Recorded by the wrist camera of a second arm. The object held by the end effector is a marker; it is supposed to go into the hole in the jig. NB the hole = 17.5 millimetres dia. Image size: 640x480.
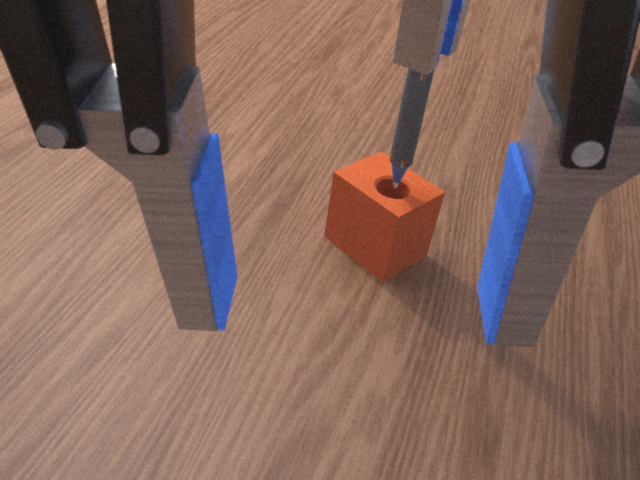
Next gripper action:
Tilt the marker's upper end 3 deg further from the camera, pivoting on its lower end. Then push it straight in.
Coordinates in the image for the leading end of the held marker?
(395,187)
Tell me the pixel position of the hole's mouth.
(393,187)
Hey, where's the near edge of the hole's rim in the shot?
(391,196)
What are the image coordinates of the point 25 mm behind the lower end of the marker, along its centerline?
(404,145)
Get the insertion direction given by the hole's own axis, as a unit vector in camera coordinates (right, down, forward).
[-0.11, 0.76, 0.64]
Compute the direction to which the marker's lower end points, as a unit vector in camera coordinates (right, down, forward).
[-0.09, 0.73, 0.67]
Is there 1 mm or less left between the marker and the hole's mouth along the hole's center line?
yes
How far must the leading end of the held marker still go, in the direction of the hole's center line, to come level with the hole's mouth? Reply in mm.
0.2 mm
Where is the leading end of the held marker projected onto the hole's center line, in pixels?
(393,186)
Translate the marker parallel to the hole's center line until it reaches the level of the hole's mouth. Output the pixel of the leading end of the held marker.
(395,187)
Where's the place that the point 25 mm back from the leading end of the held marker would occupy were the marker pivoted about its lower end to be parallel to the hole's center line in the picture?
(404,144)
